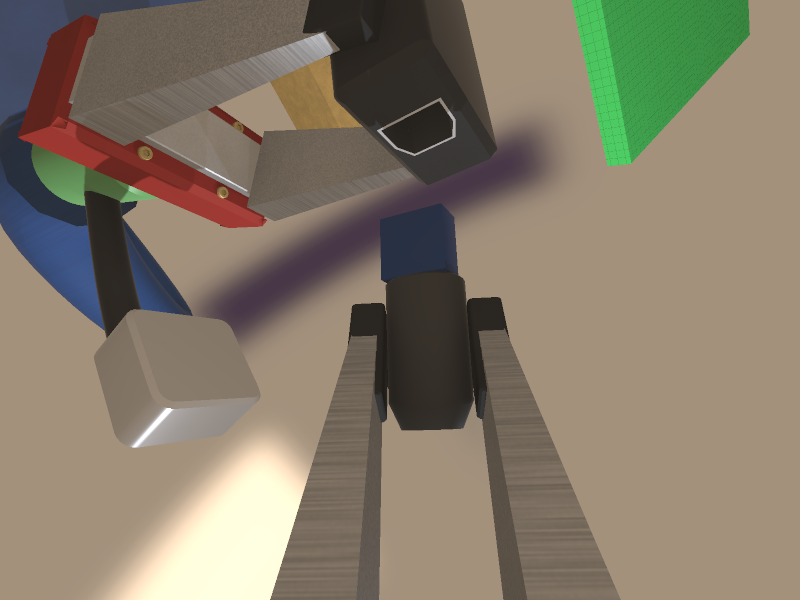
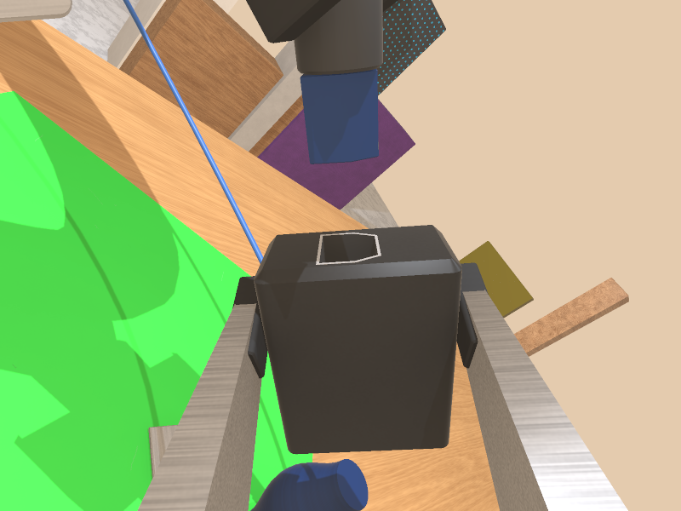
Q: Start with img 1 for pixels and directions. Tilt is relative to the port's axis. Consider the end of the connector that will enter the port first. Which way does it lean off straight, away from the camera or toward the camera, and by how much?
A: Toward the camera, 3°

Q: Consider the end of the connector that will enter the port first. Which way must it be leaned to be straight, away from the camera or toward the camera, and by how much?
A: Away from the camera, 3°

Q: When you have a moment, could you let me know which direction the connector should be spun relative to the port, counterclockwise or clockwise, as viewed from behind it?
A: Counterclockwise

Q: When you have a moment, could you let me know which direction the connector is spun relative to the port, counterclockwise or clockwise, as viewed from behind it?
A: Clockwise

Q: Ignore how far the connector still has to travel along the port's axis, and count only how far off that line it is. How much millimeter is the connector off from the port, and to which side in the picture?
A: 3.9 mm to the left

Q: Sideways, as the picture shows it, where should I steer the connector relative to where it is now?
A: Further right

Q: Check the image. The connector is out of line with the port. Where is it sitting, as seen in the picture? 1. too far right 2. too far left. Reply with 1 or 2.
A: 2

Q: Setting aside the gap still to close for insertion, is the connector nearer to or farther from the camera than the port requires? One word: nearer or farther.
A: farther

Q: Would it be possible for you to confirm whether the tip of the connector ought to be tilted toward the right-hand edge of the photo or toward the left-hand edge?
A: It ought to be tilted toward the left-hand edge.
